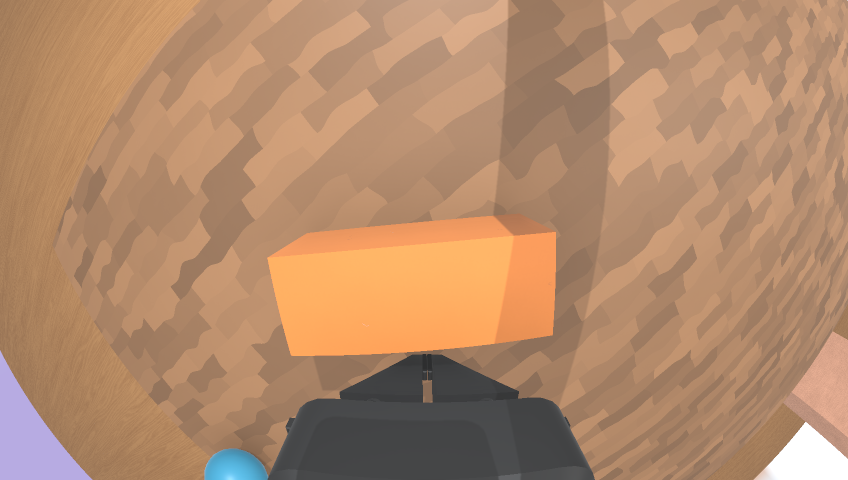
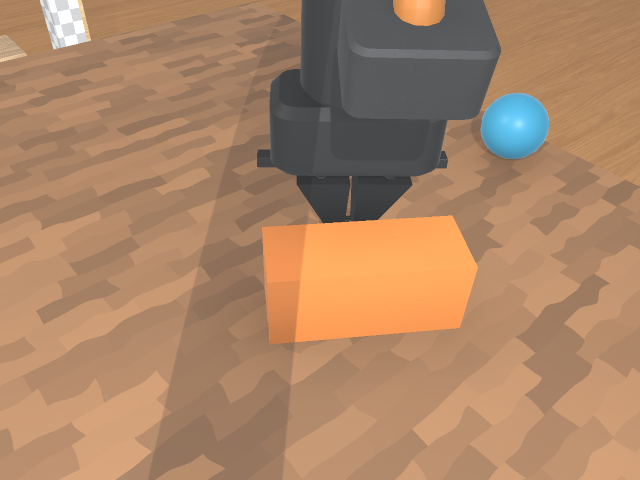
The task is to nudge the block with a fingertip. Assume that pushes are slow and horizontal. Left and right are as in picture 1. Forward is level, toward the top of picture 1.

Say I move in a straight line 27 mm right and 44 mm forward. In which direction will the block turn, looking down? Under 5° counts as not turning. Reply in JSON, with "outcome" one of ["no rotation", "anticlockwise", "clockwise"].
{"outcome": "anticlockwise"}
